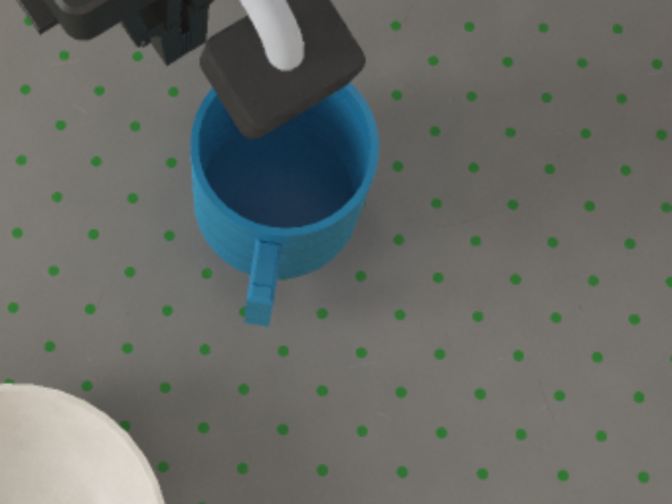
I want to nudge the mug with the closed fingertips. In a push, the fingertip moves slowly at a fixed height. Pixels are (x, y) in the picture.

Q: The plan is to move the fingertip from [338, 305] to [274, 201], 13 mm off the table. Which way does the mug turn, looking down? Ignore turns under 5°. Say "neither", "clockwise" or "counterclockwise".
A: neither

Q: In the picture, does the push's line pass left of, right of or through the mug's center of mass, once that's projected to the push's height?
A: Through it

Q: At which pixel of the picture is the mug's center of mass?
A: [277, 189]

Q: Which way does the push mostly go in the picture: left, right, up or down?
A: up
